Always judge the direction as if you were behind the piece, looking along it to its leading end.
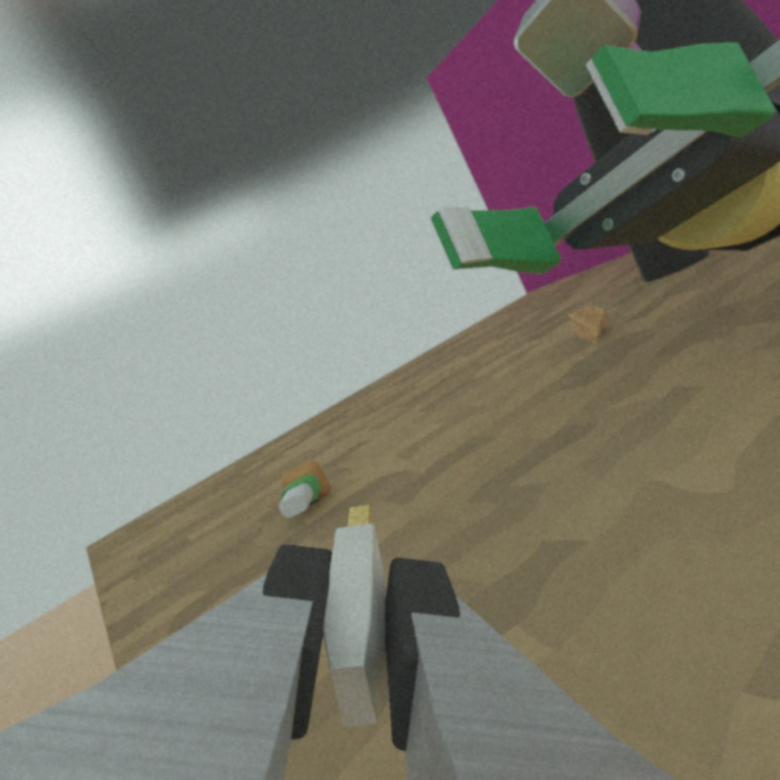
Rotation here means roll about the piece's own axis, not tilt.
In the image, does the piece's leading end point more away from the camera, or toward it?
Away

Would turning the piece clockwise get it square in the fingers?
Yes

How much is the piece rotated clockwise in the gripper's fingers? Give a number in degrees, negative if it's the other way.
-17
